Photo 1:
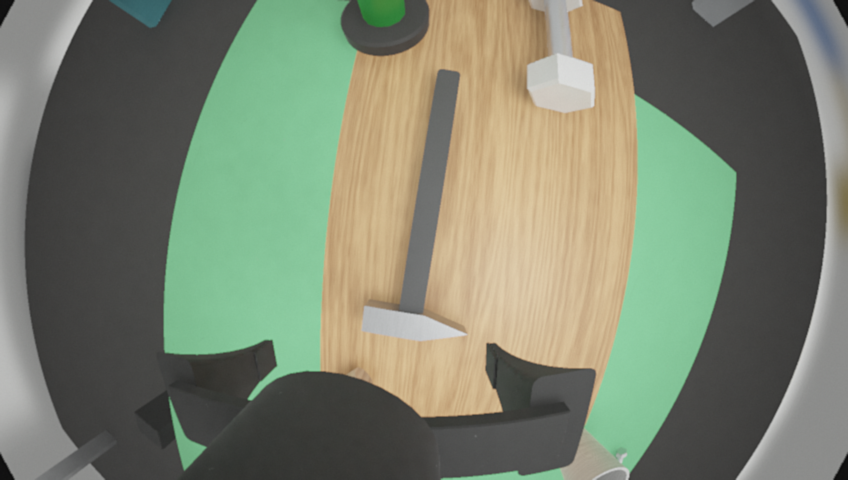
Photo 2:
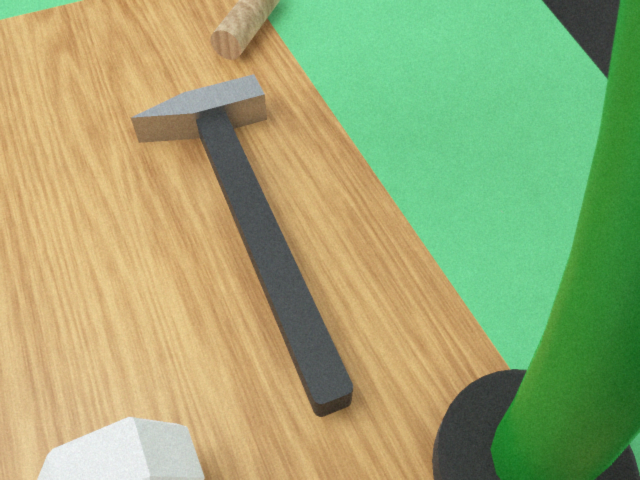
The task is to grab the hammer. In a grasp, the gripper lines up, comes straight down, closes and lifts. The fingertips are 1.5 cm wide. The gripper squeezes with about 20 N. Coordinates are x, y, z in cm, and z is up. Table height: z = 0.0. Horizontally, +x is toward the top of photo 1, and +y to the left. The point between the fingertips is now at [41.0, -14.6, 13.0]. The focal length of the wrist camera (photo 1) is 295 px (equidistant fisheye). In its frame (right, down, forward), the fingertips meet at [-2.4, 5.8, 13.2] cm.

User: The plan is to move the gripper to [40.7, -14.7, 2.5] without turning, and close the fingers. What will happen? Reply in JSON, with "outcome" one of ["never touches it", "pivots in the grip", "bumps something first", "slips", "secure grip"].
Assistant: {"outcome": "never touches it"}

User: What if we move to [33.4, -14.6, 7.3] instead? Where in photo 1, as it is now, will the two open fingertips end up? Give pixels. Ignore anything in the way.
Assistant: [324, 409] and [463, 412]

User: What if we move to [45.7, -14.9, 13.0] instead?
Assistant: [270, 264] and [495, 260]
